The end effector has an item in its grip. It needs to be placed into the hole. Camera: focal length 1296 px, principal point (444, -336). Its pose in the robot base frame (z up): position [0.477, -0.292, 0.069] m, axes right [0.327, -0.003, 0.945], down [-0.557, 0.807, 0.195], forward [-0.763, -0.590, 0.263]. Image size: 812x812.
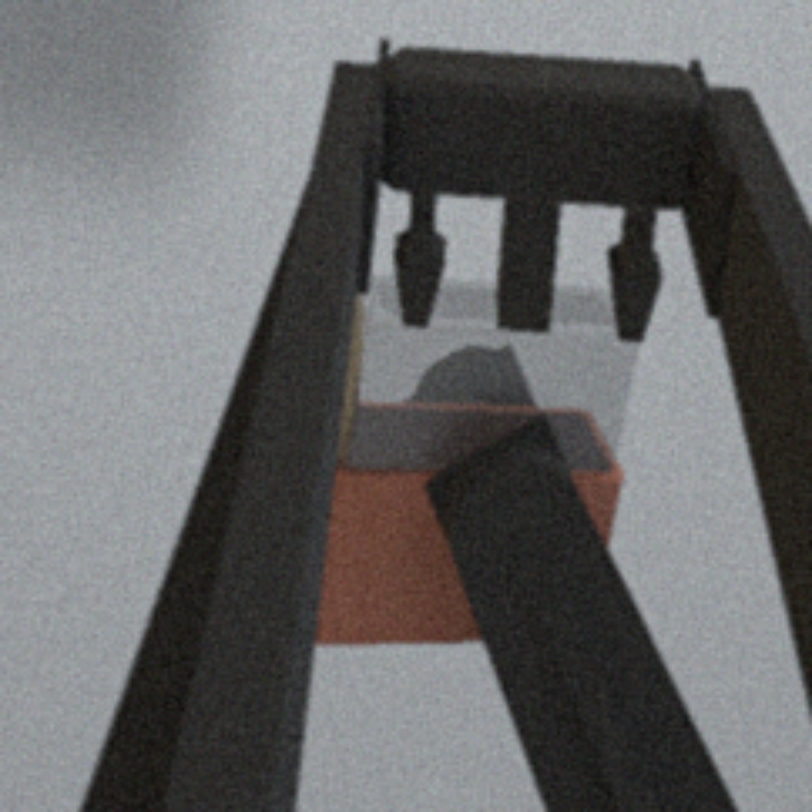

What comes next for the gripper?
Tilt the item's back end 6 degrees to the right and 11 degrees away from the viewer, pivoting on its leading end. Twist it 14 degrees anticlockwise, as seen from its back end. Move the item 0.34 cm to the left and 1.79 cm away from the viewer. Then push it straight in.
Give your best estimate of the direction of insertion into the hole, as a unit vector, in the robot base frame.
[-0.64, 0.77, 0.02]
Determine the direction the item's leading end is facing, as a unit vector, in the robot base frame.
[-0.72, 0.66, 0.19]
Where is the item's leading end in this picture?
(522, 316)
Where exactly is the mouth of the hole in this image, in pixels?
(497, 304)
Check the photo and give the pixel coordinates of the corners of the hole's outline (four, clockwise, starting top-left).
(373, 282), (600, 294), (620, 326), (384, 314)
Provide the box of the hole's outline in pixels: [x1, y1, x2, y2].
[373, 282, 620, 326]
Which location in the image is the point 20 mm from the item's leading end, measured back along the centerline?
(534, 169)
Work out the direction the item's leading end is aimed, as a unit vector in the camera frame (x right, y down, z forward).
[-0.06, 0.98, 0.21]
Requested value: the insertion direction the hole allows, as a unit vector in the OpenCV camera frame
[-0.19, 0.98, 0.05]
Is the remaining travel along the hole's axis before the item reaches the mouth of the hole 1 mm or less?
No
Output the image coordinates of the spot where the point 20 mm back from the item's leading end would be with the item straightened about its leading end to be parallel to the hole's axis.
(553, 158)
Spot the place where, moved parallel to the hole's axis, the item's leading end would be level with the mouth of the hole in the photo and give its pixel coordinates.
(508, 385)
